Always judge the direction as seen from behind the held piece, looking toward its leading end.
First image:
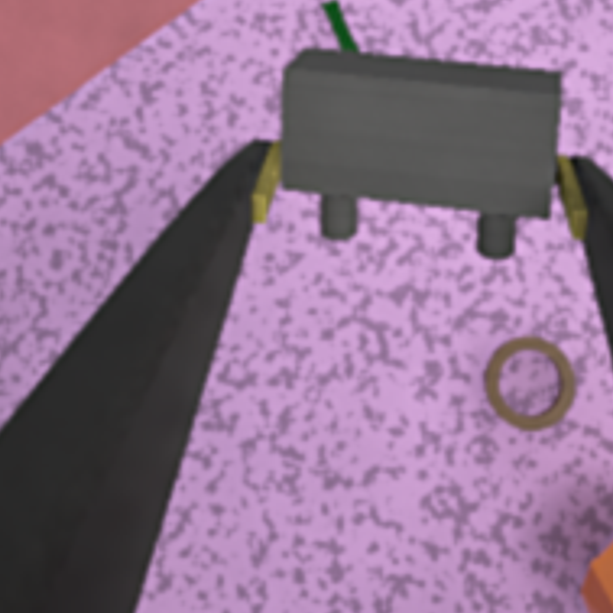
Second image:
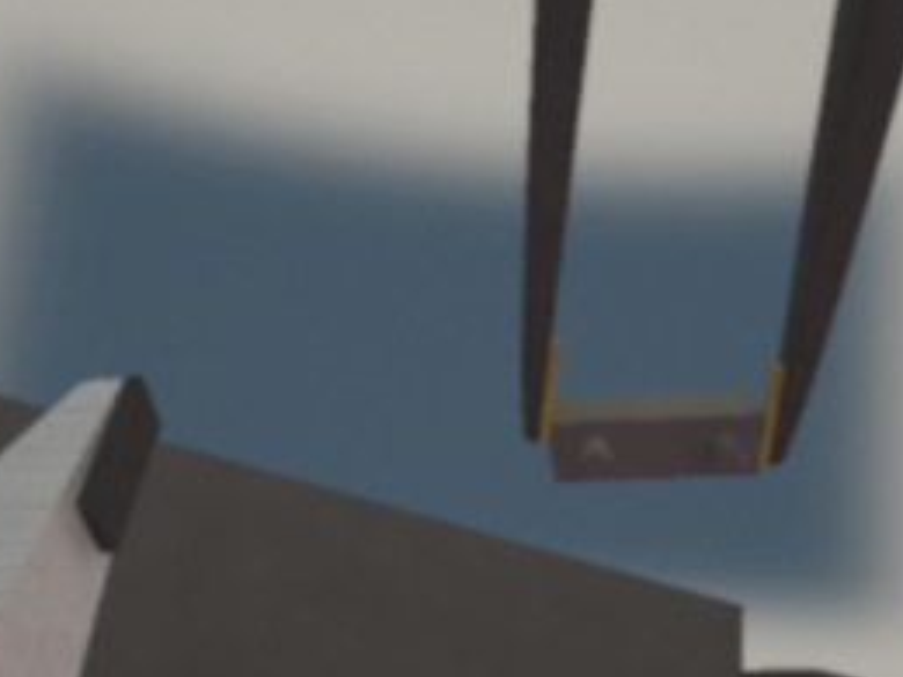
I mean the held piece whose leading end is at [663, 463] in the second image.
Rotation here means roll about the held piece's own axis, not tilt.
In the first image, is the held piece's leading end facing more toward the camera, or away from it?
away

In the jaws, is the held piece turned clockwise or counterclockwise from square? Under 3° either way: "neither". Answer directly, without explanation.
clockwise
